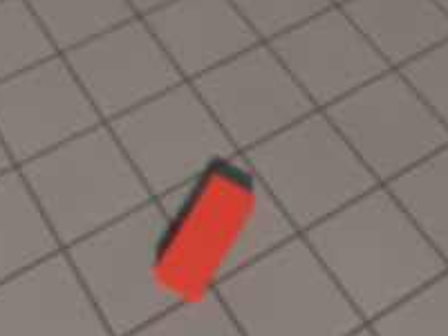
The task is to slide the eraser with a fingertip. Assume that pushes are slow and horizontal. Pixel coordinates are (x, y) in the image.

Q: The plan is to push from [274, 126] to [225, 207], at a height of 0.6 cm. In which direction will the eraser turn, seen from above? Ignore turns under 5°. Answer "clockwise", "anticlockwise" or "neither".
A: neither

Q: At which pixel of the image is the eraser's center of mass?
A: [206, 238]

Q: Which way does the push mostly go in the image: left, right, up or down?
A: down
